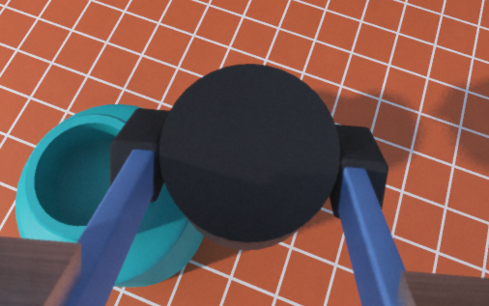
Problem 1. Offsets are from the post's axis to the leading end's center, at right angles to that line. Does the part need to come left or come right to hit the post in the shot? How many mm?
Left, 39.0 mm
